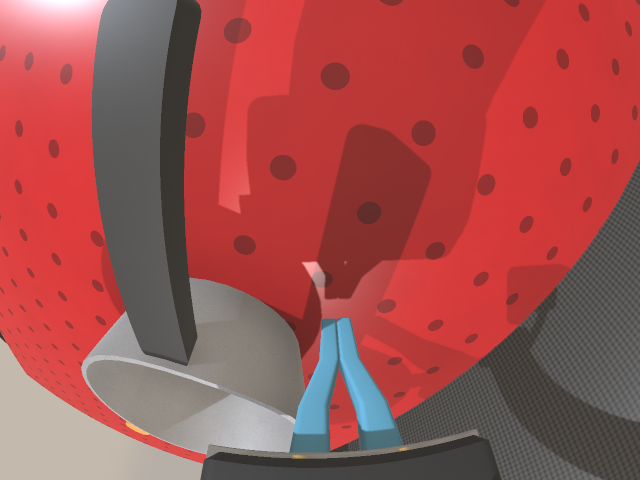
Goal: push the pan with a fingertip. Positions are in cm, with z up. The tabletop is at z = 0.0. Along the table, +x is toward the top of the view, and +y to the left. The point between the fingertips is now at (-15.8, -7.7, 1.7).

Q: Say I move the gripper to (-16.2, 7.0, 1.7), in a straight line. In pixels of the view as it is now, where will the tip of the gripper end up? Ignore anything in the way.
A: (118, 316)

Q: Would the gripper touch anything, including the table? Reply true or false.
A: true
